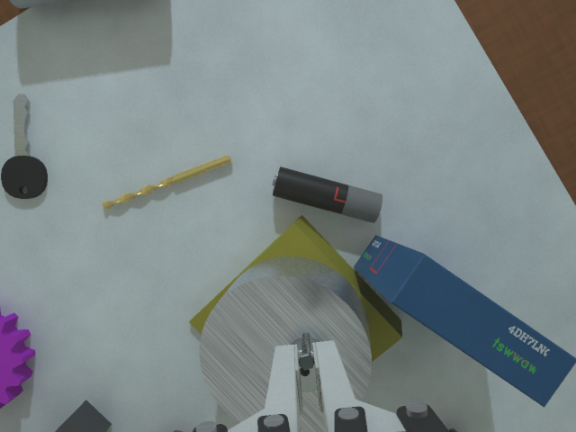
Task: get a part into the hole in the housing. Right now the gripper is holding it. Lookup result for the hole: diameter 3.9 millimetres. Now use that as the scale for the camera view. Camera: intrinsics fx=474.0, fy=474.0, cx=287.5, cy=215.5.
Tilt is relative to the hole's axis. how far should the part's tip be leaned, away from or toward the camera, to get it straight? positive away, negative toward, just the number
-7°
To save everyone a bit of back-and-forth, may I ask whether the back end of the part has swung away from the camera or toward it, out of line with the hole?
Toward
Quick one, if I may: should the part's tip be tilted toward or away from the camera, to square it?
Toward
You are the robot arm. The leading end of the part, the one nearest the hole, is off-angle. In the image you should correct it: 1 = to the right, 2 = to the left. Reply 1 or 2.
1
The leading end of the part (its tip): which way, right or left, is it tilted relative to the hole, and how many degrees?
Left, 4°
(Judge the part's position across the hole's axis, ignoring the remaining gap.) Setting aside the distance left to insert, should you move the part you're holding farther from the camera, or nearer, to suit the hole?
Farther
